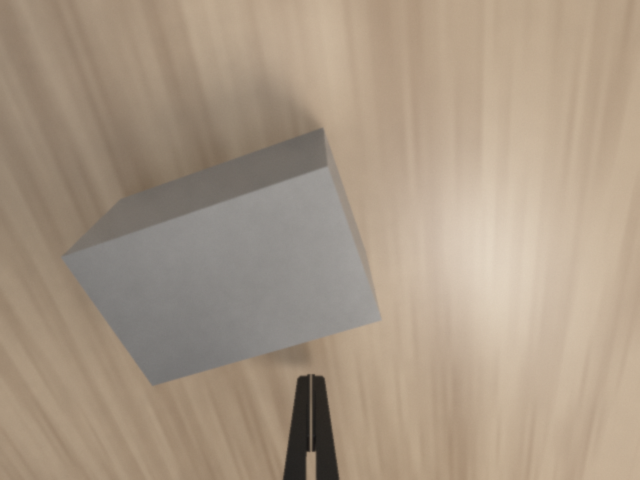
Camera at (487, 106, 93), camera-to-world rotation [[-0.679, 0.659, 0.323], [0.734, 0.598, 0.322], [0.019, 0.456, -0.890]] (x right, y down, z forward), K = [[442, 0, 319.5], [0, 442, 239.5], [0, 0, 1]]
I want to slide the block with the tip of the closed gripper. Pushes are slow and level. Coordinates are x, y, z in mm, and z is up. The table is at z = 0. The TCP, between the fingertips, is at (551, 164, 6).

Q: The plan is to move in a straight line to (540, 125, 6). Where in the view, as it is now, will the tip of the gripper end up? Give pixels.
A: (218, 268)

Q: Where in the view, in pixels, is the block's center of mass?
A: (239, 254)

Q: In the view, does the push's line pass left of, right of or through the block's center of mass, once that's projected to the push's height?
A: Left of it

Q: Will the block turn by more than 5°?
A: Yes

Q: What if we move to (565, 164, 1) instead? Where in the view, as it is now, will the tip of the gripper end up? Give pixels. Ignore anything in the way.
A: (278, 395)
